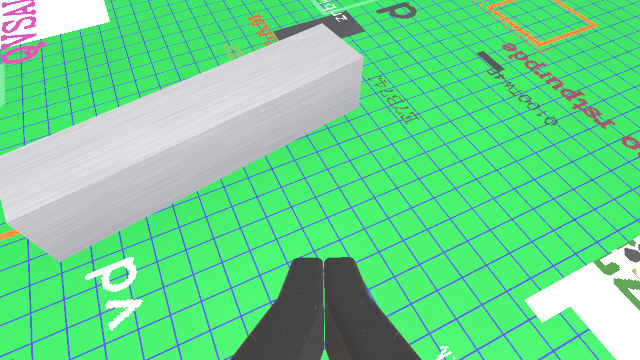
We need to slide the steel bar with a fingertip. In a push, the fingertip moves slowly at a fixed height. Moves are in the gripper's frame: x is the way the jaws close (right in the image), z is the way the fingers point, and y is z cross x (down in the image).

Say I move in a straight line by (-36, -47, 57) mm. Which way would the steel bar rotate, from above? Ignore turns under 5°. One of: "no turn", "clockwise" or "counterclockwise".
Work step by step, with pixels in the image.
The push goes from (323, 285) to (224, 95).
In the image, it goes mostly up.
The center of mass is at (205, 129). Projected to the push's height, it's at (201, 117).
The push's line passes right of the center of mass.
Pushing up, right of the center of mass, turns it counterclockwise.
Answer: counterclockwise
